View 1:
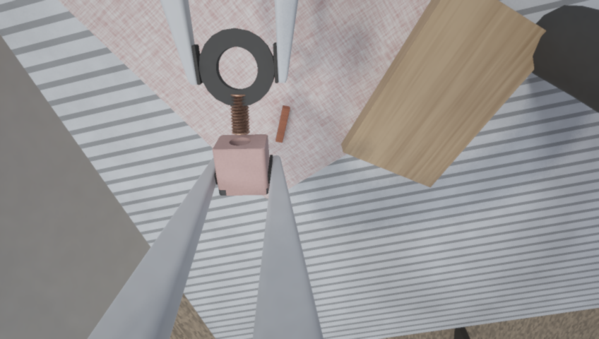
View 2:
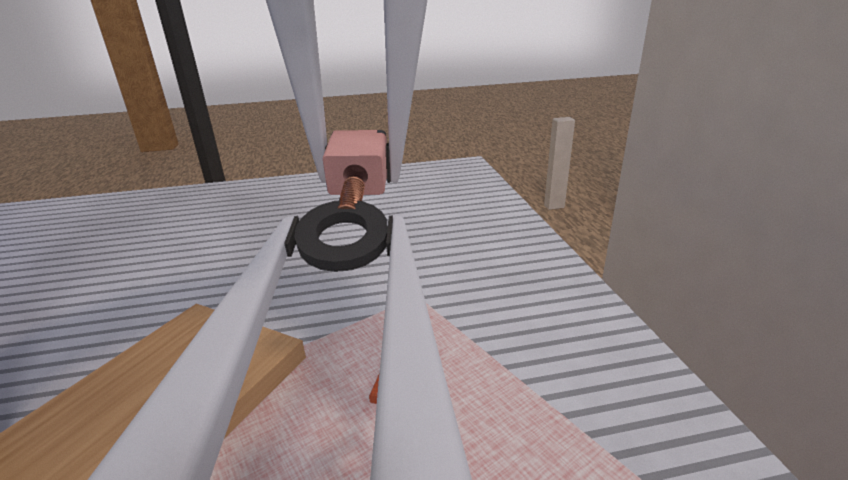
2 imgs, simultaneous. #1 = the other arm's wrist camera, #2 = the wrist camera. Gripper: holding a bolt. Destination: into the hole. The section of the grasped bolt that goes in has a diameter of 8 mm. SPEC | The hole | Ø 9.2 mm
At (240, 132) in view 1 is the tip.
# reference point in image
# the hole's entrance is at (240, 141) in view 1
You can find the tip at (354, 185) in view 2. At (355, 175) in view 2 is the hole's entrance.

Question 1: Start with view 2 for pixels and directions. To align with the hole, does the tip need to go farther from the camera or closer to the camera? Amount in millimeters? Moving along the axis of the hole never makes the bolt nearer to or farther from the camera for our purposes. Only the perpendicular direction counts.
Closer, 2.3 mm
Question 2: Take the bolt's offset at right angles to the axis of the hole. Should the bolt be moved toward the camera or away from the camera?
toward the camera
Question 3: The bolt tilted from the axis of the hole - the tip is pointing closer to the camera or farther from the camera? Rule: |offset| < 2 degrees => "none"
Closer
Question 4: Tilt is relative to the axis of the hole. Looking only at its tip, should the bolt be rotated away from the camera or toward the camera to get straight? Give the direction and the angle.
Away from the camera, 7°
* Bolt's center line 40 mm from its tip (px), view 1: (236, 31)
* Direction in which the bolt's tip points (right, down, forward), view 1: [-0.02, 0.94, 0.35]
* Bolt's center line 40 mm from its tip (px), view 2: (335, 264)
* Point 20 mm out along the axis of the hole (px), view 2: (348, 204)
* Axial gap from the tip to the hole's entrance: 3.0 mm
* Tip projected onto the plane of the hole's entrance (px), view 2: (355, 181)
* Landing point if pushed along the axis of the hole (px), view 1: (241, 139)
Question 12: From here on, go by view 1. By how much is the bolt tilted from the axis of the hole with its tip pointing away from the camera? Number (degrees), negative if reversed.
-6
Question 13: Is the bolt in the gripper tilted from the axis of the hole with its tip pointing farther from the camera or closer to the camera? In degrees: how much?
Closer, 6 degrees
